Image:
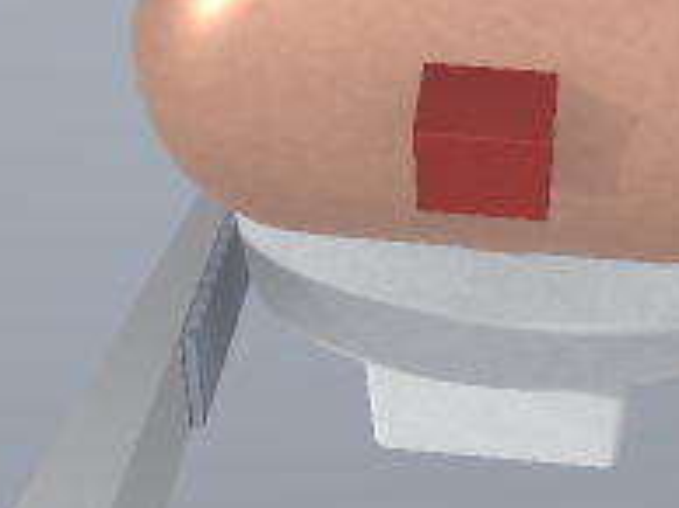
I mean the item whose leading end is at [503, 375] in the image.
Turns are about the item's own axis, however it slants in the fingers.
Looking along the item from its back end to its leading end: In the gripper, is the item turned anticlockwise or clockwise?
Clockwise
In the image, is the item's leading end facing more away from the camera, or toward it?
Away
